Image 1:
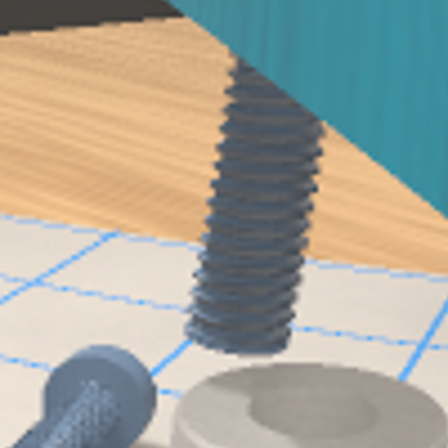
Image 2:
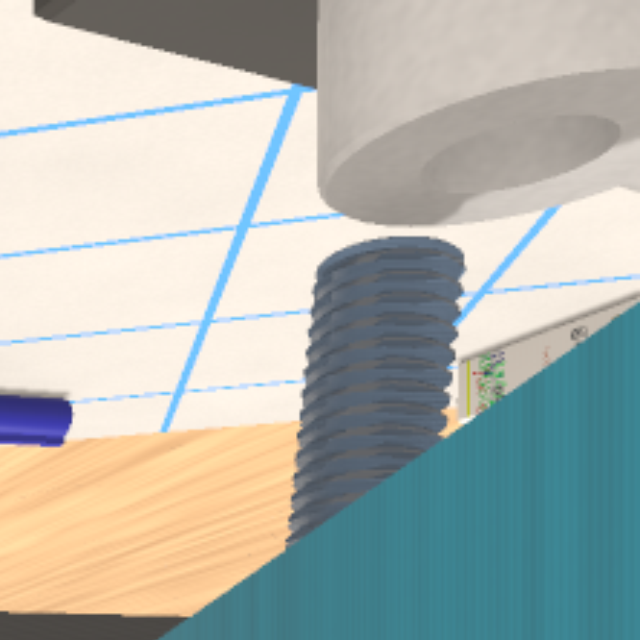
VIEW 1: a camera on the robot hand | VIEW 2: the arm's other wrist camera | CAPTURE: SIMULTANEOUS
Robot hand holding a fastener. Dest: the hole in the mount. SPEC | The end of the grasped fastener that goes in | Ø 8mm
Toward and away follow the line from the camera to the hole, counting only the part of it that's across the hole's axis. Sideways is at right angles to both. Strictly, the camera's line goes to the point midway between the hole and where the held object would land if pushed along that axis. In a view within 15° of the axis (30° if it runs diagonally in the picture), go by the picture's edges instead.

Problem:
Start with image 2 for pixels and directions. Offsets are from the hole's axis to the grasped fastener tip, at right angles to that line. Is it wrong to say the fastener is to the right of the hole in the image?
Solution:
Yes
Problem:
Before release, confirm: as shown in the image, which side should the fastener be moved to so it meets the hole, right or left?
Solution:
Right
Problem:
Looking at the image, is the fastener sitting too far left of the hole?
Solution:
Yes
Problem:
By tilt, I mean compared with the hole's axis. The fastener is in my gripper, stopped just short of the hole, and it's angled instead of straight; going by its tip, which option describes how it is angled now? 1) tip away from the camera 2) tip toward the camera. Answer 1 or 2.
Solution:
1
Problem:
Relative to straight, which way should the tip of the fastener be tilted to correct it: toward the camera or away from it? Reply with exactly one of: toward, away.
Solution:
toward
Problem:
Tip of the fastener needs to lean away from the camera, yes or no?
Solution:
No
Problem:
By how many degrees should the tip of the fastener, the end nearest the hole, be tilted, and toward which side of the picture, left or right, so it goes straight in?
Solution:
5° to the left
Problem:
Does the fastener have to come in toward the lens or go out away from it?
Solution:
in
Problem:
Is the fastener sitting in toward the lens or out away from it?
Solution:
out
